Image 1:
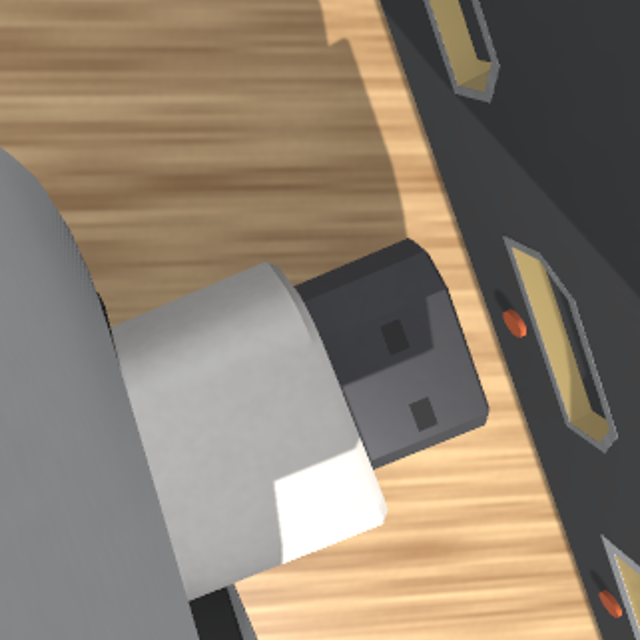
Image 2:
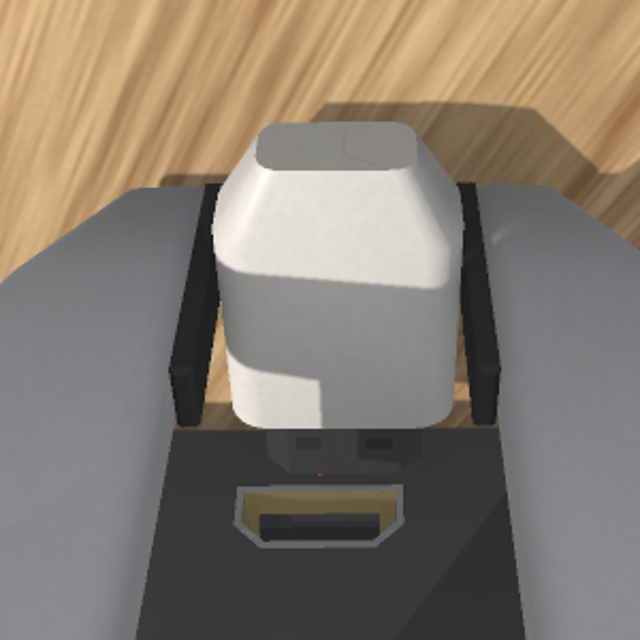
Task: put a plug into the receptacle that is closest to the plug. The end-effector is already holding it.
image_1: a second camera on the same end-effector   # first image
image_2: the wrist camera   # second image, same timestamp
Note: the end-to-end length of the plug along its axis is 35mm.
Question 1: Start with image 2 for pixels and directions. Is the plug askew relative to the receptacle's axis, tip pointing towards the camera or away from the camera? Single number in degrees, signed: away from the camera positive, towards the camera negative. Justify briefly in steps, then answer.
If it were straight, the plug would be seen about 32° from end-on
It's seen about 38° from end-on
Its back end leans 38 - 32 = 6° away from the camera, so its tip points towards the camera
=> -6

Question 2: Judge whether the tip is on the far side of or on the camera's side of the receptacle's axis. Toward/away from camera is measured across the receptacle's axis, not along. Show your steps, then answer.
Image 2: tip at (345, 454), receptacle at (319, 516)
Image 1: tip at (456, 336), receptacle at (565, 351)
Let g be the gap along the axis, d the offset away from image 2's camera, and s the offset to the right in image 2
s ≈ 2.8 mm
In image 2 it looks 5.0 mm out along the axis: 0.48 g + 0.88 d - 0.02 s = 5.0
In image 1 it looks 5.3 mm out along the axis: 0.93 g + 0.32 d - 0.2 s = 5.3
Solving: g = 5.3 mm, d = 2.8 mm
=> far side

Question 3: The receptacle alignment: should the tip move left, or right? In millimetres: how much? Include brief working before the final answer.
Tip at (345, 454), receptacle at (319, 516)
Gap along the axis ≈ 5.3 mm
Pushed straight in, it lands at (346, 484)
Its miss has a component of 29.8 px right
Scale that way ≈ 10.7 px/mm
Offset = 29.8 / 10.7 = 2.8 mm
=> left, 2.8 mm
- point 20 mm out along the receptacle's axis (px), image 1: (292, 487)
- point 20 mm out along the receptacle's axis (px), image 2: (307, 388)
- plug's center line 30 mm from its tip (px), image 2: (338, 196)
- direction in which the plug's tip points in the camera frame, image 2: [0.01, 0.82, 0.57]
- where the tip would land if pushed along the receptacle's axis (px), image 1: (525, 302)

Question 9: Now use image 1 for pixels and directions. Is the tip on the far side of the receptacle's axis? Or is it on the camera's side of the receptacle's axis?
far side

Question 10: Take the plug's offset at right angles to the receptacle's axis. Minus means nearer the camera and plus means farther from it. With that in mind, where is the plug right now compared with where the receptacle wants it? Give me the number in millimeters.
+1.1 mm
